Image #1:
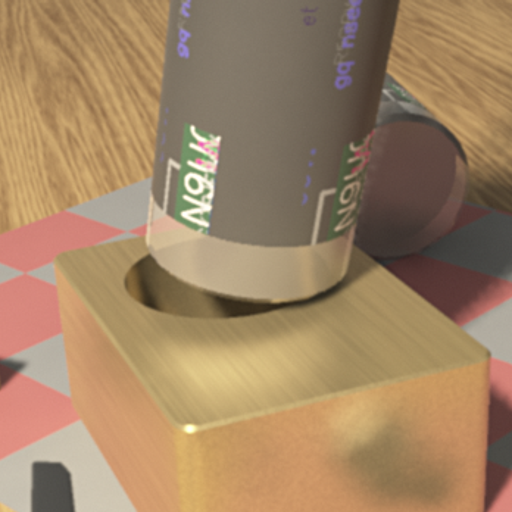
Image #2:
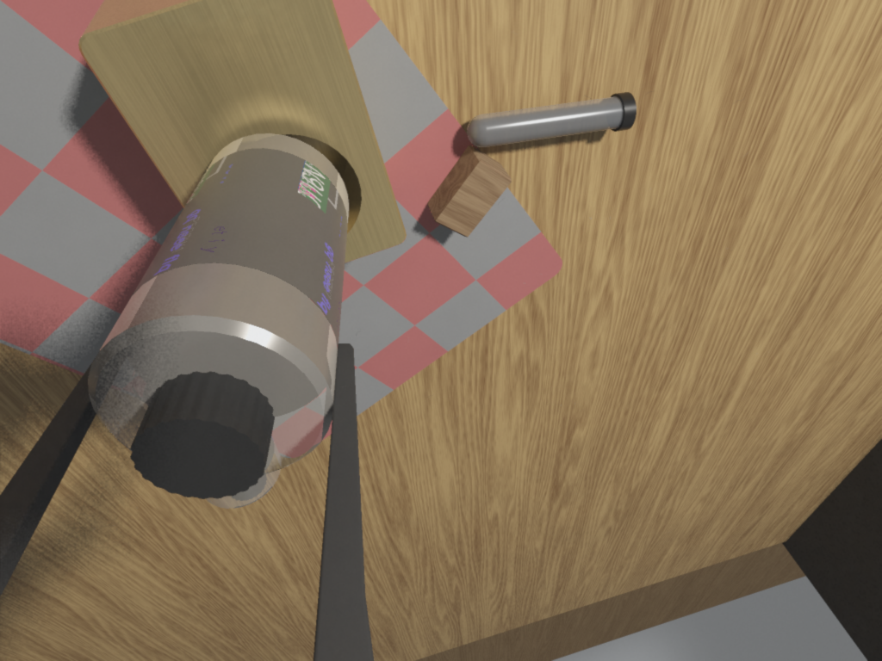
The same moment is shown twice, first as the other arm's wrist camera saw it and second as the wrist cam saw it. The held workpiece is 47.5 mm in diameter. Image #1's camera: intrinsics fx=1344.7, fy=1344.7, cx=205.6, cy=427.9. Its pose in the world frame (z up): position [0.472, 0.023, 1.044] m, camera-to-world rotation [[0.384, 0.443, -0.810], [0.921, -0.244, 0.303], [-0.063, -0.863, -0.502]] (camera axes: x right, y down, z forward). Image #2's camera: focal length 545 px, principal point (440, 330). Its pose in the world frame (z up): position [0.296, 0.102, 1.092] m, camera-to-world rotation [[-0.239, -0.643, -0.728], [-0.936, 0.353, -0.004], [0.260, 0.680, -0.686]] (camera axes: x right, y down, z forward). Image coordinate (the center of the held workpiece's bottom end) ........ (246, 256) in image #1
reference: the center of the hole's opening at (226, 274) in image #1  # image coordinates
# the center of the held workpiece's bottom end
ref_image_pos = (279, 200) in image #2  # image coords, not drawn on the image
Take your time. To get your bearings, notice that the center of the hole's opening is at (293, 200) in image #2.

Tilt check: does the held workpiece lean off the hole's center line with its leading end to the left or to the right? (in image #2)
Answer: right
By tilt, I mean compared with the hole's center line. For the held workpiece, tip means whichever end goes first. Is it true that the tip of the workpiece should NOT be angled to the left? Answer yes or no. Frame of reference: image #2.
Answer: no
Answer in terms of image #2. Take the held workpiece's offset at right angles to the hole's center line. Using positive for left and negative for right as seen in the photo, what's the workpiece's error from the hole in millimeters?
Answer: +5 mm
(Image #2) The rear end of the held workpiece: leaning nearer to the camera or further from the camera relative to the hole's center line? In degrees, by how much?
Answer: 5.0° nearer
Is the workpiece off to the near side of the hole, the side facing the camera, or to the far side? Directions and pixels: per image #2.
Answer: near
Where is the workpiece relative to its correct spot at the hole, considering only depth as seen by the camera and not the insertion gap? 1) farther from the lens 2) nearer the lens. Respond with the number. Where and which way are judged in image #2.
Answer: 2
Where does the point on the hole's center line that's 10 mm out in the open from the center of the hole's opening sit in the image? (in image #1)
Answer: (223, 234)
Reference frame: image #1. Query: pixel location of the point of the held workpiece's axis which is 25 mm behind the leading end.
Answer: (261, 156)
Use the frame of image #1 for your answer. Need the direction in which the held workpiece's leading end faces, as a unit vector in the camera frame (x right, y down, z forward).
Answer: [-0.11, 0.82, 0.56]
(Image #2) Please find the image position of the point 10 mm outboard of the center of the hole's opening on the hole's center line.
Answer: (295, 215)
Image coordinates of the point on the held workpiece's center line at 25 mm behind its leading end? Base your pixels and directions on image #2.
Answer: (268, 236)
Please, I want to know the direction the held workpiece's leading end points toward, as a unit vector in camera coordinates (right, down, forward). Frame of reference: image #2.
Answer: [-0.10, -0.63, 0.77]
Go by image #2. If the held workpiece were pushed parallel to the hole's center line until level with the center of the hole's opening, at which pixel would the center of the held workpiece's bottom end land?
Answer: (278, 192)
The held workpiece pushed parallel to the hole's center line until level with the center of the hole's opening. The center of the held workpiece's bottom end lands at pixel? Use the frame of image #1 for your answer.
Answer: (247, 278)
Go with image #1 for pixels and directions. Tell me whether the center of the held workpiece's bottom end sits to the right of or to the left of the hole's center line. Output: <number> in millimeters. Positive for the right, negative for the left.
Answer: 5
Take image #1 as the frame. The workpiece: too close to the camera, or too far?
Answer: Too close
